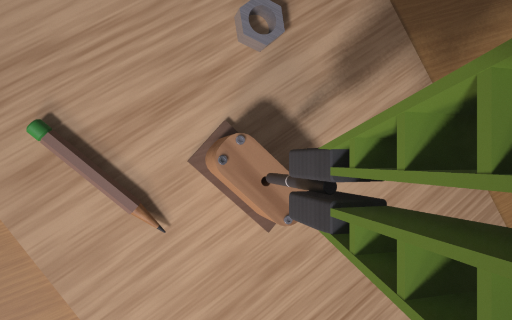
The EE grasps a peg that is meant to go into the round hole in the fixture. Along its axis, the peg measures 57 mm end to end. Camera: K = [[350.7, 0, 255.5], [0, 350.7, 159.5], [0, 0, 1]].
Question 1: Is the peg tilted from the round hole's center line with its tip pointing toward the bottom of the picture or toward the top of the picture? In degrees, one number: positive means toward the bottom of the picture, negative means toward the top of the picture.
0
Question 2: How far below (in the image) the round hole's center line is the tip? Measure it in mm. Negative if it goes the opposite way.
-1.9
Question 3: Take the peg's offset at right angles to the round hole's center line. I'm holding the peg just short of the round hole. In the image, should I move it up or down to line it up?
down
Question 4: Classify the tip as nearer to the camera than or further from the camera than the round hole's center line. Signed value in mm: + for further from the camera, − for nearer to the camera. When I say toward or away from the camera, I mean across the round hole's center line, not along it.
-3.6
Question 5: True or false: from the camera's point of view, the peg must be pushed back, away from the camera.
True
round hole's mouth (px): (266, 181)
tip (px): (270, 177)
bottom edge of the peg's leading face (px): (269, 183)
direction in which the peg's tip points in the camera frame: [-0.29, 0.00, 0.96]
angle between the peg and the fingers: 0°
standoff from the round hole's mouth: 16.3 mm
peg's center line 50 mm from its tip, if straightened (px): (320, 185)
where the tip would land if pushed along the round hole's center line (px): (260, 176)
